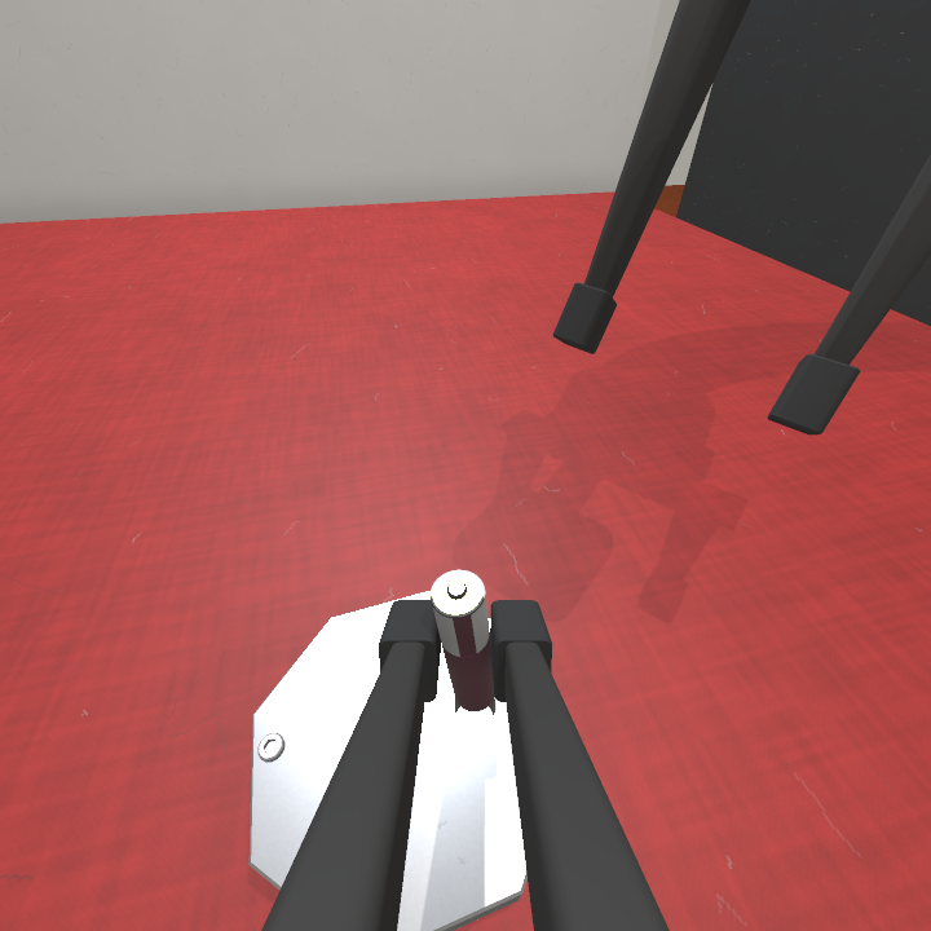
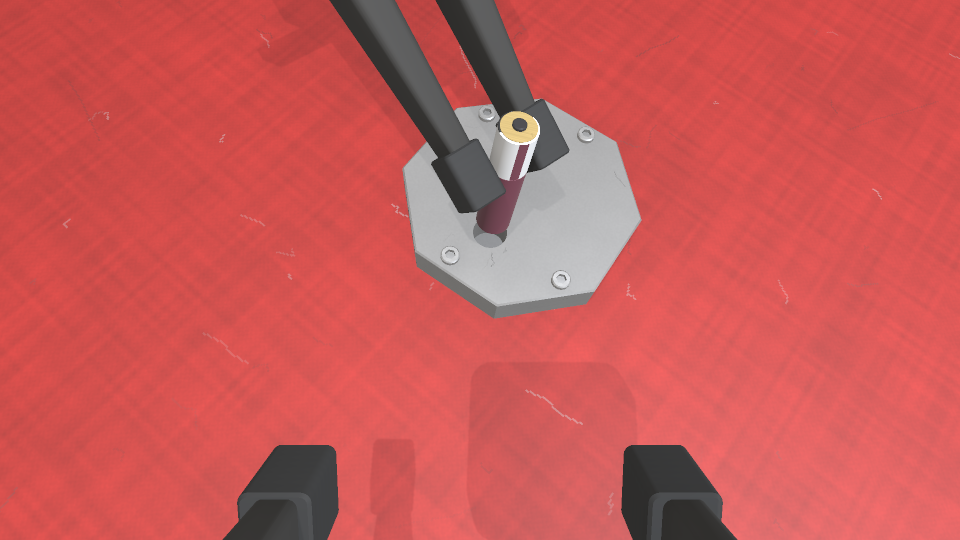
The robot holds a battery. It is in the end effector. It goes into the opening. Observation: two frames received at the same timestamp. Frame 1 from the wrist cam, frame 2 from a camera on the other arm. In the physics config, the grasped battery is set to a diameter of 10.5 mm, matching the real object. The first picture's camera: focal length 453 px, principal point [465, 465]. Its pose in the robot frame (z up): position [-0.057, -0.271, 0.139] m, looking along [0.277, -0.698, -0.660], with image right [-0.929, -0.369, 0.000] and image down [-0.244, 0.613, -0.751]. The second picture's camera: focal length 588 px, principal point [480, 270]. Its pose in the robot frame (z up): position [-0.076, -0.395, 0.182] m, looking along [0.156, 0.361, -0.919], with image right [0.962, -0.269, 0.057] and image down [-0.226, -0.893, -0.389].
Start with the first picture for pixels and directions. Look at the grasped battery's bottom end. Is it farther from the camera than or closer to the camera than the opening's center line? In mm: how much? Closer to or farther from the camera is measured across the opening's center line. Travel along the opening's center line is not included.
farther, 0.2 mm

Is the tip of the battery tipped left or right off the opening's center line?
right

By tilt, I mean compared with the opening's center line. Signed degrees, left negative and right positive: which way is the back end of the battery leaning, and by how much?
-5.1°
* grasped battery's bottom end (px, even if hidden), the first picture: [474, 690]
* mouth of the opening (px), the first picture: [475, 704]
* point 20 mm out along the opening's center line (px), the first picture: [476, 670]
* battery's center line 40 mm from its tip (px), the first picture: [459, 603]
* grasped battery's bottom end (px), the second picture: [492, 219]
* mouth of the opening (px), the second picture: [490, 232]
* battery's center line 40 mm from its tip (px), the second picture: [516, 137]
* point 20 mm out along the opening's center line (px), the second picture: [495, 201]
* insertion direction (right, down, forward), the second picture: [-0.06, 0.39, 0.92]
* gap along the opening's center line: 8.7 mm
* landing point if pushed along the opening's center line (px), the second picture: [490, 232]
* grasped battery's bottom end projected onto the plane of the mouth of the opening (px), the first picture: [474, 704]
